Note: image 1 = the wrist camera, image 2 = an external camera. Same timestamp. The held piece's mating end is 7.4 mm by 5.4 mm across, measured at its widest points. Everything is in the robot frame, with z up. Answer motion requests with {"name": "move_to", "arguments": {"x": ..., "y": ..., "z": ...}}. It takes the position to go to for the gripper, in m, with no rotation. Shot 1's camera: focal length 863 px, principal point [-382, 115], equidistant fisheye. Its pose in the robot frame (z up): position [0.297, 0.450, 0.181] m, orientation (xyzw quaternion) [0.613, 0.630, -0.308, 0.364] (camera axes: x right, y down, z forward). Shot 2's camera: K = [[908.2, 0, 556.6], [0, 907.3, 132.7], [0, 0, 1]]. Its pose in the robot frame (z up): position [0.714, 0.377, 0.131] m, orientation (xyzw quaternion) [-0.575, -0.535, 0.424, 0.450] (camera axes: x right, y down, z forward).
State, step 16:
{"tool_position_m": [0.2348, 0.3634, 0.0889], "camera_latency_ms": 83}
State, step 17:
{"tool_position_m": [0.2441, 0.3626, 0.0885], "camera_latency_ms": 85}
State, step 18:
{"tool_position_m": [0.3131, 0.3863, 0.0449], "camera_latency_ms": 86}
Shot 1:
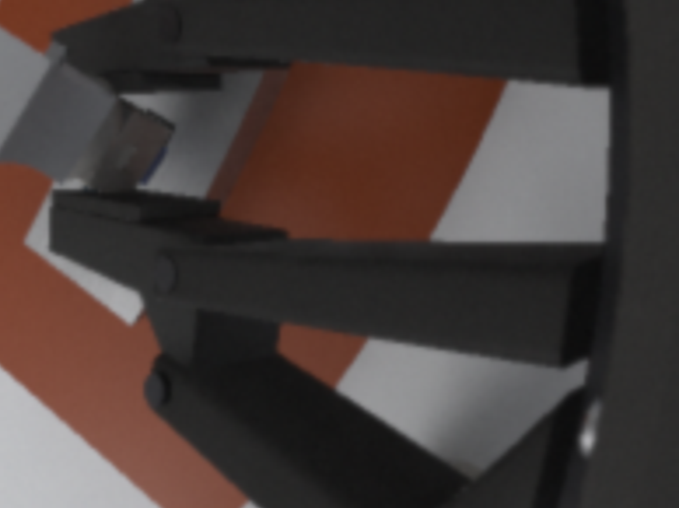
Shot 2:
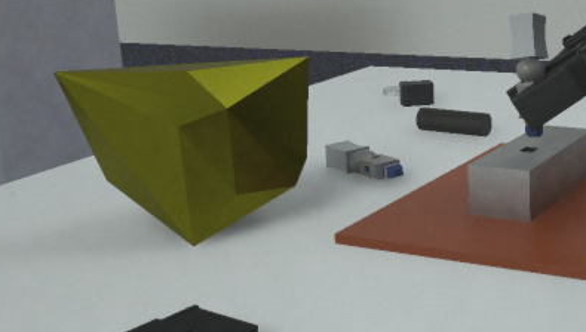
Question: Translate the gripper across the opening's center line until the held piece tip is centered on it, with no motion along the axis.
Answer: {"name": "move_to", "arguments": {"x": 0.3096, "y": 0.3838, "z": 0.0449}}
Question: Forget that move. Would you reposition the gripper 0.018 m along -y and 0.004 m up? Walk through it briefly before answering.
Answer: Now at [0.3131, 0.3863, 0.0449]
Move by [0.0000, -0.0180, 0.0040]
x: 0.3131 + 0.0000 = 0.3131
y: 0.3863 - 0.0180 = 0.3683
z: 0.0449 + 0.0040 = 0.0489
Answer: {"name": "move_to", "arguments": {"x": 0.3131, "y": 0.3683, "z": 0.0489}}
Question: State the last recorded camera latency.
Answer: 86 ms
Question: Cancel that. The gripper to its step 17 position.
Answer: {"name": "move_to", "arguments": {"x": 0.2441, "y": 0.3626, "z": 0.0885}}
